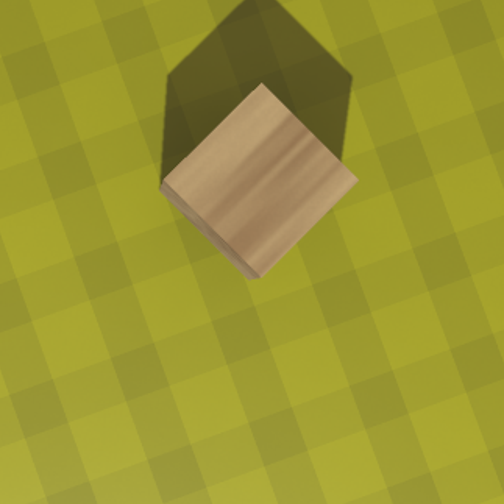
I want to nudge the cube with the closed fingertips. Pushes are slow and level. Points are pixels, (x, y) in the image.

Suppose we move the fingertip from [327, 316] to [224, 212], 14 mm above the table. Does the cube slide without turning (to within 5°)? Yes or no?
No
